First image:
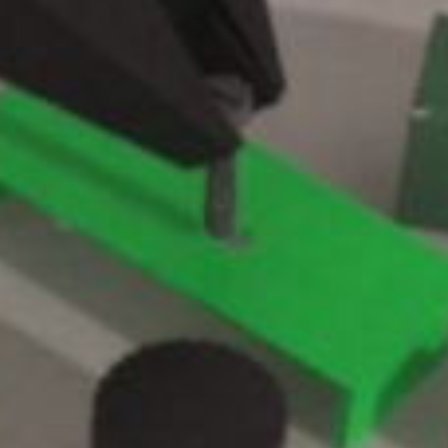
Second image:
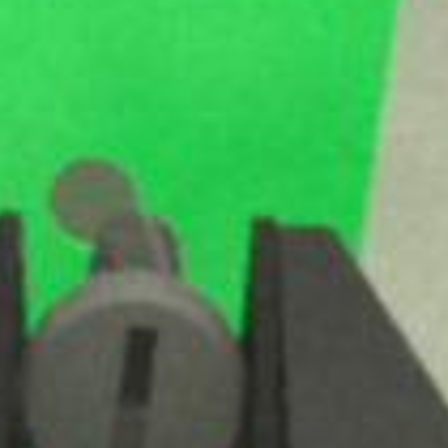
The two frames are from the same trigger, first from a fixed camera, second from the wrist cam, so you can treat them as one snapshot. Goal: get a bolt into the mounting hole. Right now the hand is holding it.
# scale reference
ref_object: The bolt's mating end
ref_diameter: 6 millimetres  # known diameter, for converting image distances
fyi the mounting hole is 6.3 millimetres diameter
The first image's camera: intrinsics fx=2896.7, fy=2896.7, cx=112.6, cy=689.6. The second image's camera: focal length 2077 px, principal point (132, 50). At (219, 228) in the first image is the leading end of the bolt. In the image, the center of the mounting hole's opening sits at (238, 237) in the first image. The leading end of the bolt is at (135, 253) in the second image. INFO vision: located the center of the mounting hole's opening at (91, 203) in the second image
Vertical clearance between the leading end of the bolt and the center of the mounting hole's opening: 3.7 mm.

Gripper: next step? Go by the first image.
Tilt the bolt's back end 2.7 degrees right and 5.2 degrees away from the camera, pivoting on its leading end. Move the bolt 3.9 mm right and 1.9 mm away from the camera. Then push it straight in.
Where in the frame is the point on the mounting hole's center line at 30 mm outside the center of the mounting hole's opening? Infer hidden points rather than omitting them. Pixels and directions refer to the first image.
(249, 123)
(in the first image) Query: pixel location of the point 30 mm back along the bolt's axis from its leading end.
(221, 123)
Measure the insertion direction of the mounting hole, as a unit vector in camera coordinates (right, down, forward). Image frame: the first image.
[-0.04, 0.60, 0.80]
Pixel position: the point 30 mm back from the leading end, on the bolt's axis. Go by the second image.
(133, 367)
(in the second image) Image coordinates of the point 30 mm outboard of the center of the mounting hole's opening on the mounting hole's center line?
(20, 296)
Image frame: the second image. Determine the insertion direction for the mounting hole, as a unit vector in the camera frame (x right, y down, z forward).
[0.11, -0.09, 0.99]
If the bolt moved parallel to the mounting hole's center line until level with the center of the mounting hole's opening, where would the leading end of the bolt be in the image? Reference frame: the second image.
(141, 243)
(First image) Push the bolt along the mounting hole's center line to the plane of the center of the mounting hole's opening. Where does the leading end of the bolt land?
(218, 242)
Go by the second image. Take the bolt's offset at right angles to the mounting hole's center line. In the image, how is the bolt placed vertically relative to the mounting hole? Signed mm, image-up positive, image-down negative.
-2.7 mm
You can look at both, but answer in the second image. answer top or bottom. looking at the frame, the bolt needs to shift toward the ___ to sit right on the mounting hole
top
